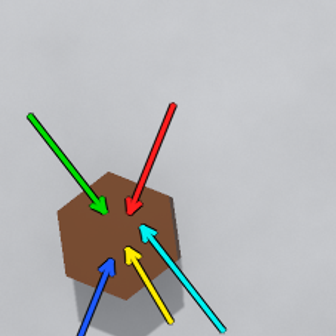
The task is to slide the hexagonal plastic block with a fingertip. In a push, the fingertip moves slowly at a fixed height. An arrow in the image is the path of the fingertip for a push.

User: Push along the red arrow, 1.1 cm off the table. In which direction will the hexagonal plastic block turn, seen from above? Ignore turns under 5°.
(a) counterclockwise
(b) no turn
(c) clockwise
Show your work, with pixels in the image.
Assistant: The push goes from [173, 105] to [129, 212].
In the image, it goes mostly down.
The center of mass is at [121, 235].
The push's line passes through the center of mass.
Pushing down, through the center of mass, slides it with almost no turn.
Answer: b
